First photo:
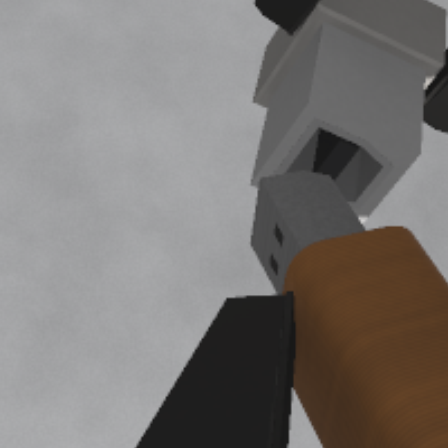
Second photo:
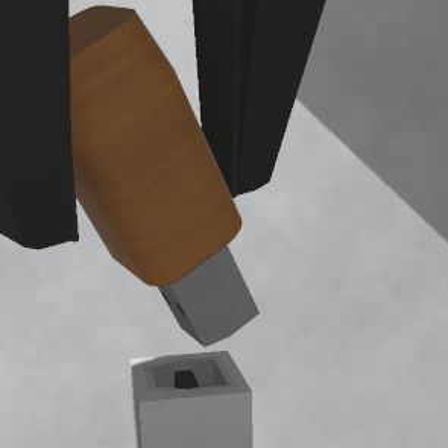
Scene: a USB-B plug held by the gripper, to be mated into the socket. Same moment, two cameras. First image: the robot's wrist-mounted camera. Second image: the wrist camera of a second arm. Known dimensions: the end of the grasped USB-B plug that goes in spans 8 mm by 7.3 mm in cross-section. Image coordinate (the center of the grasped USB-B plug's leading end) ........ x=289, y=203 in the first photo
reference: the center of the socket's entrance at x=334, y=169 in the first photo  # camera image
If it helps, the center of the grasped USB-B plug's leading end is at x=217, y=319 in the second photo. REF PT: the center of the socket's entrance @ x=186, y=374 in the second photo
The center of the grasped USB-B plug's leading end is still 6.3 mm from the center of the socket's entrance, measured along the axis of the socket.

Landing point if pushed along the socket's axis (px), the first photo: x=298, y=156
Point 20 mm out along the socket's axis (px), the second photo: x=181, y=205
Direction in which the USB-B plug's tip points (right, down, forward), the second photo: [0.40, 0.71, 0.58]
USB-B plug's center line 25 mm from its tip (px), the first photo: x=409, y=402
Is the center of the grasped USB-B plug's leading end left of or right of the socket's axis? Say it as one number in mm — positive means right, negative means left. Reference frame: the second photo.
3.8
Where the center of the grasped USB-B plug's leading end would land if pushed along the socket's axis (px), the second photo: x=218, y=370
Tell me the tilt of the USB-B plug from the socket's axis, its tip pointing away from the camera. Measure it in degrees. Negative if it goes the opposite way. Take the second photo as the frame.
21.8
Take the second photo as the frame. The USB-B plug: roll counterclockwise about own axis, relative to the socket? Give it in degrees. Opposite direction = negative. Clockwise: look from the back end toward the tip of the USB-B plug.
17.9
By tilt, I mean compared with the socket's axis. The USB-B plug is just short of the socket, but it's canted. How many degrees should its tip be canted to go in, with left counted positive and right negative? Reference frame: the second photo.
+21.4°
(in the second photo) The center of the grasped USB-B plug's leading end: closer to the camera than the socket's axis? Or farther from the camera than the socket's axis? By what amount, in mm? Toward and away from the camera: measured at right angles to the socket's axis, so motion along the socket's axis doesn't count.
Farther, 1.0 mm
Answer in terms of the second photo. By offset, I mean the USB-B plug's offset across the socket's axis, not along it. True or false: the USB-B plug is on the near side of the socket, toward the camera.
False
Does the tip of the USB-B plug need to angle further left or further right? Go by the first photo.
Further right
